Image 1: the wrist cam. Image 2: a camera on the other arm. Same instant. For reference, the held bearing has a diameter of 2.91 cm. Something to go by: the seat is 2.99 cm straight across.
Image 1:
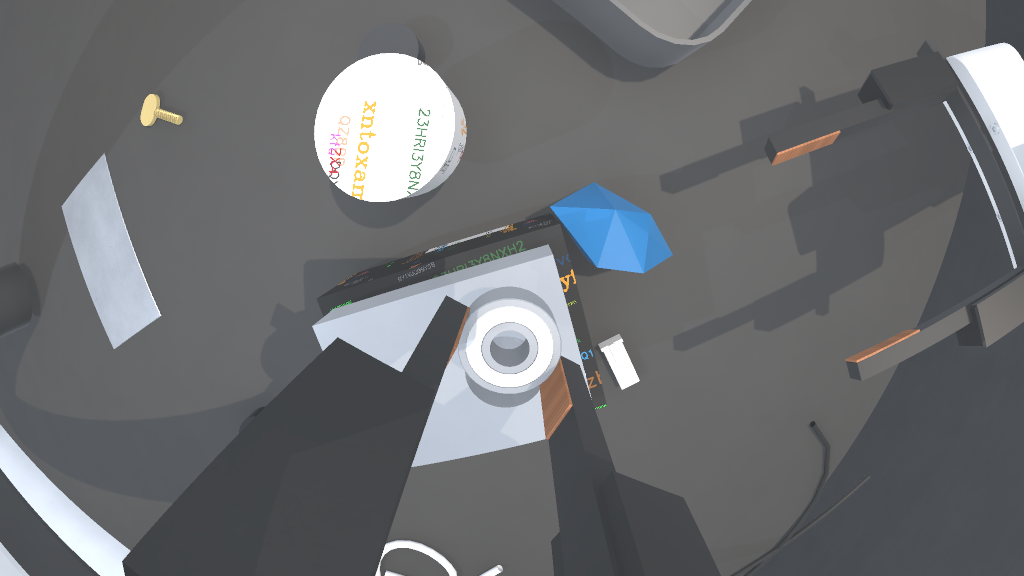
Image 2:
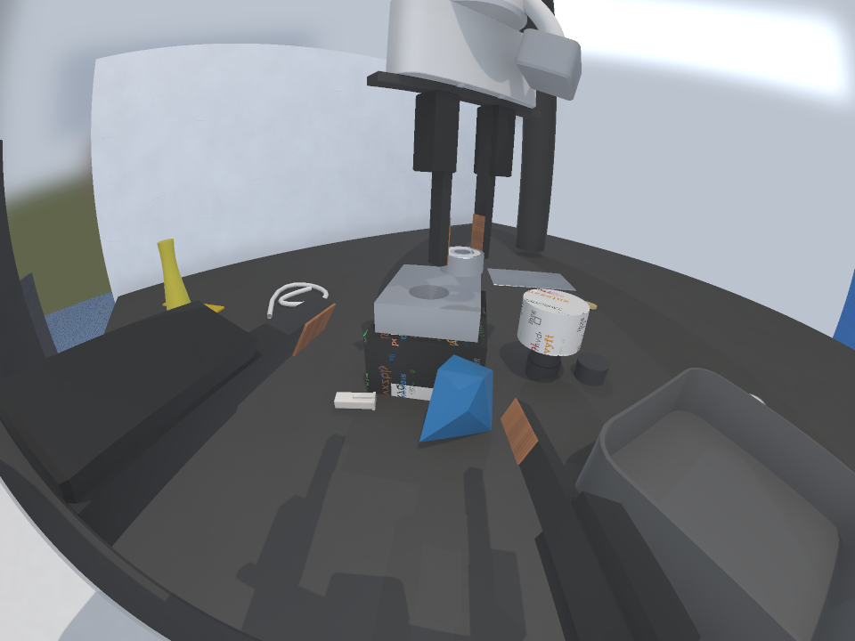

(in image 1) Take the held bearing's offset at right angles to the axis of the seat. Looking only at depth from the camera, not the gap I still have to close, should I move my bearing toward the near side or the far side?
Toward the far side.

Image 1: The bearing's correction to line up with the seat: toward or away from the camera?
Away
